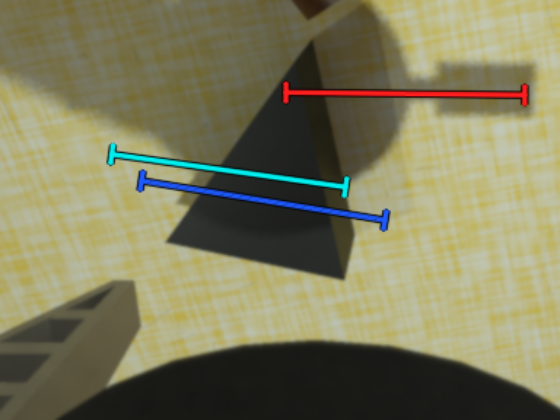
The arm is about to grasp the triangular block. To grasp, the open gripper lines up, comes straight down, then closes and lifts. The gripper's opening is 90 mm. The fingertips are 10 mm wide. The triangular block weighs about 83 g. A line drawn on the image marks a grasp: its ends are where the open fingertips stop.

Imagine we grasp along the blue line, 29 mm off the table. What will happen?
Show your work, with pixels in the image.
Open fingertips: (141, 180) and (384, 220)
Way in: clear.
The fingers overlap it by 5 mm from their tips.
Width at the pads: 52 mm
Once gripped, the pads press on it about 25° from head-on.
Weight: about 83 g
Center of mass: (278, 179), 4 mm horizontally from the middle of where it's gripped
The pads can hold that.
Answer: It's held firmly, and lifts cleanly.
